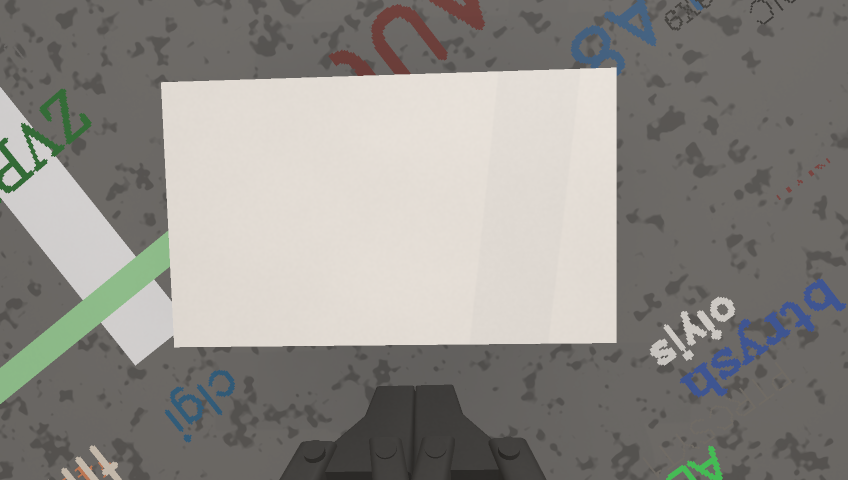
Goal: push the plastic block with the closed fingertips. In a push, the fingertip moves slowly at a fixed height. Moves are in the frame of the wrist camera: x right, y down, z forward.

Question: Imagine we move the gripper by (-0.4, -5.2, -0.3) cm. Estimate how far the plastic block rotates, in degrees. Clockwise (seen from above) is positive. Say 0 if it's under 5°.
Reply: 0

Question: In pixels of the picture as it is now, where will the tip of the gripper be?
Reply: (399, 197)

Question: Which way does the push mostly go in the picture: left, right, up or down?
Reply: up

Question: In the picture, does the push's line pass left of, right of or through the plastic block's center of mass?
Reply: Through it

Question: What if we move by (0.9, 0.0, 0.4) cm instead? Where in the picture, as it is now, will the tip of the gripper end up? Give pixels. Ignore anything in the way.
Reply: (454, 406)

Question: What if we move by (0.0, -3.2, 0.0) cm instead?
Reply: (417, 279)

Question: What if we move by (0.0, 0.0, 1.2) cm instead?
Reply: (417, 397)
